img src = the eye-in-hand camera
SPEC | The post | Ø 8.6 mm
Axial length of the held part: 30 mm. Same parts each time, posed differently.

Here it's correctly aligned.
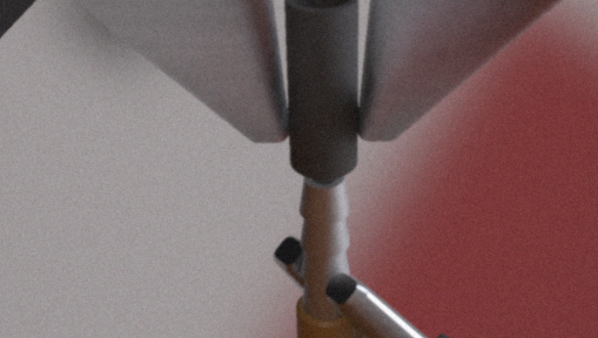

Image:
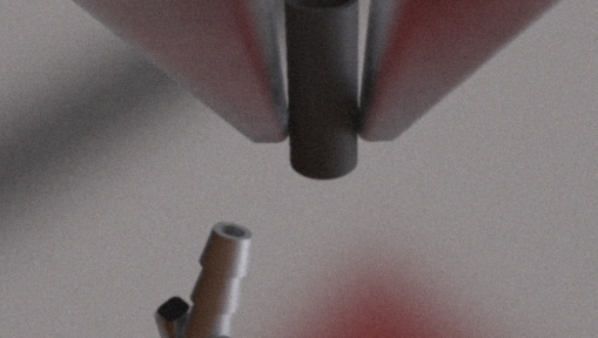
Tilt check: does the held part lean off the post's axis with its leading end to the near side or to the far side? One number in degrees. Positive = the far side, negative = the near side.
15
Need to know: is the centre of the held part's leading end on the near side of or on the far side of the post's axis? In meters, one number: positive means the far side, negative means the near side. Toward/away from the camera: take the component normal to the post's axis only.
0.0018
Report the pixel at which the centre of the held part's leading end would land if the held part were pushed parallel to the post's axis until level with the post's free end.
[301, 244]

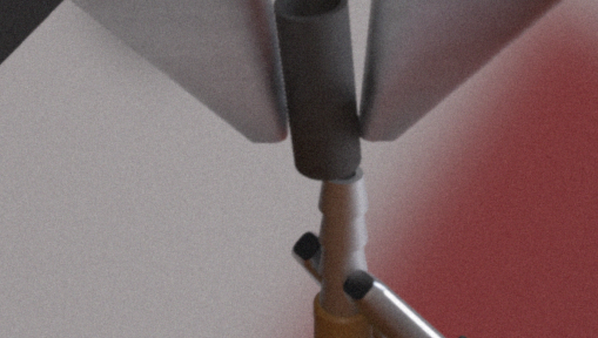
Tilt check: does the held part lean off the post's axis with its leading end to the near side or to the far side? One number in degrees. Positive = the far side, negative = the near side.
4
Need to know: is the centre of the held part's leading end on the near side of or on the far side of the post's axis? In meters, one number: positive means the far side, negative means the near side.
0.0000
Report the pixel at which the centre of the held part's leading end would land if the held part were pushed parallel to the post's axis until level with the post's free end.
[328, 173]

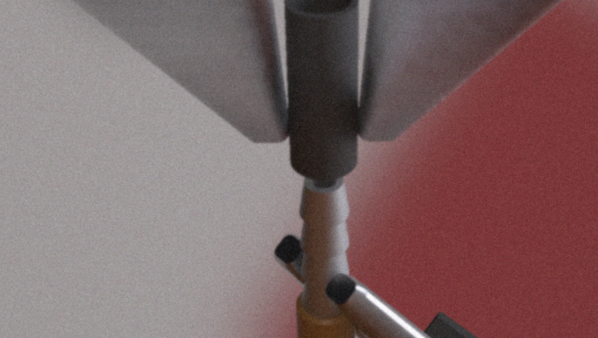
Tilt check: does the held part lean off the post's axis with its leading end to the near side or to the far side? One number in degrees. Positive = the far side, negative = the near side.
0
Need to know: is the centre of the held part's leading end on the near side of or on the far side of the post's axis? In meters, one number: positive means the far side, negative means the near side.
0.0000
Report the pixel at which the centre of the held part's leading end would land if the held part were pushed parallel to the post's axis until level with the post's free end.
[324, 180]
